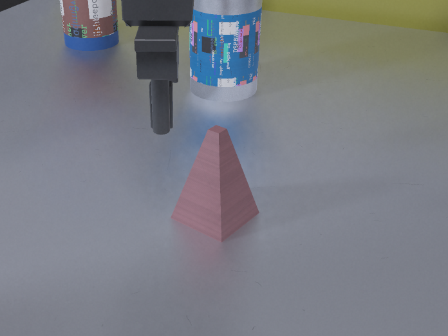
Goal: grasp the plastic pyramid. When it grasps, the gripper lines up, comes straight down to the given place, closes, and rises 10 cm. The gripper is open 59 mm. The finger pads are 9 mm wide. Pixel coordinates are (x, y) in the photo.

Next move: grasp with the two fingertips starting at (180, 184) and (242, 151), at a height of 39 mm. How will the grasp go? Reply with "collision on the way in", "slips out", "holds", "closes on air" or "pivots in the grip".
holds
